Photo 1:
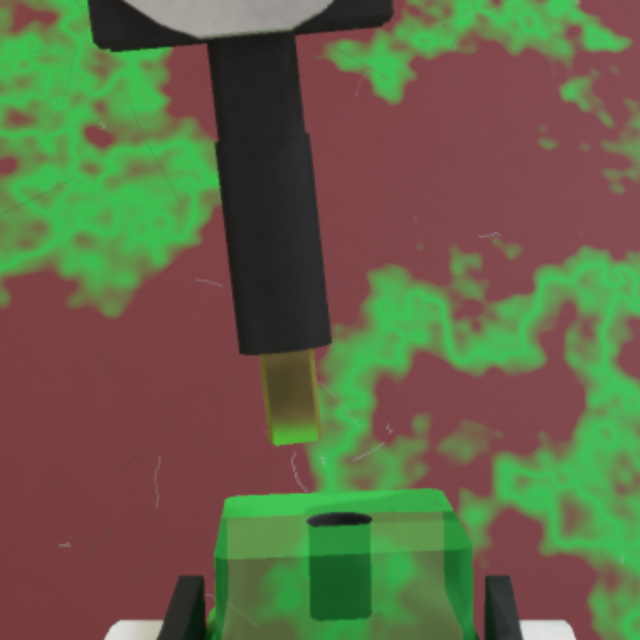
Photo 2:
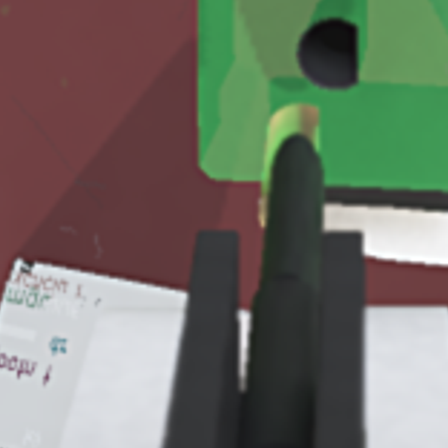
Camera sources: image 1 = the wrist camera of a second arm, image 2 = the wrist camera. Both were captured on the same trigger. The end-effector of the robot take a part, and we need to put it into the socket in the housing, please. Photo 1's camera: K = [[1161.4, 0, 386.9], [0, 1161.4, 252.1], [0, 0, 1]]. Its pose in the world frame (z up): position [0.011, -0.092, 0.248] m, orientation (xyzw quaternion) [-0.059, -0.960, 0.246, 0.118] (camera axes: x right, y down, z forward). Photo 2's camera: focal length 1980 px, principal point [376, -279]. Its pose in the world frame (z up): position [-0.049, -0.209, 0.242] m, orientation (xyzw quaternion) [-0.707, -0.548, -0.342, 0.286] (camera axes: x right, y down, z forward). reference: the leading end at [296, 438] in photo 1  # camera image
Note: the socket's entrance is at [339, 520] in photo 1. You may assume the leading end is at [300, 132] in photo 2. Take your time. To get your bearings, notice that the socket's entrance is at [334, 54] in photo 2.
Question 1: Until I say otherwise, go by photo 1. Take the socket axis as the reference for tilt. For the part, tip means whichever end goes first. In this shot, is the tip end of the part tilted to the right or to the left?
It's tilted to the right.
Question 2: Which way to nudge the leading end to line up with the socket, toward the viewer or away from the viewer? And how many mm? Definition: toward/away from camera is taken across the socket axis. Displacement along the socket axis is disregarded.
Toward, 1.3 mm
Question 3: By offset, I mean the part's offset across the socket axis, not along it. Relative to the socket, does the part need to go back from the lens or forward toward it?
Forward toward the lens, 1.3 mm.
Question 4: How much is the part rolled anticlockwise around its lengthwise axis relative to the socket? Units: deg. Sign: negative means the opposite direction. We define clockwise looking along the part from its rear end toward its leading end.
0
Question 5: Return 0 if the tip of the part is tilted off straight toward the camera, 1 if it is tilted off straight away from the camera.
1
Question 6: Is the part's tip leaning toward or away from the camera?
It's leaning away from the camera.
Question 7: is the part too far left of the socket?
yes
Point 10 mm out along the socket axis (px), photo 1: [336, 388]
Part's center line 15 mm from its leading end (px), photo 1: [274, 245]
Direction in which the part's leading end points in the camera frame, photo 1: [0.10, 0.98, 0.15]
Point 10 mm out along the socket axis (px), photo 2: [314, 108]
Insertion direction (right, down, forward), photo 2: [0.10, -0.16, 0.98]
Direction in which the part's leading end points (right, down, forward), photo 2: [-0.01, -0.25, 0.97]
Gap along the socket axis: 6.1 mm
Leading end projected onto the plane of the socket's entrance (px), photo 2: [312, 99]
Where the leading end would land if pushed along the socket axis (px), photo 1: [297, 517]
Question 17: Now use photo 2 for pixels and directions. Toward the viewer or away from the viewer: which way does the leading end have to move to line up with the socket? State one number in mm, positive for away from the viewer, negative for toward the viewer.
-3.4
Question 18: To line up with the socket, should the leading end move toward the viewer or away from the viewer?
Toward
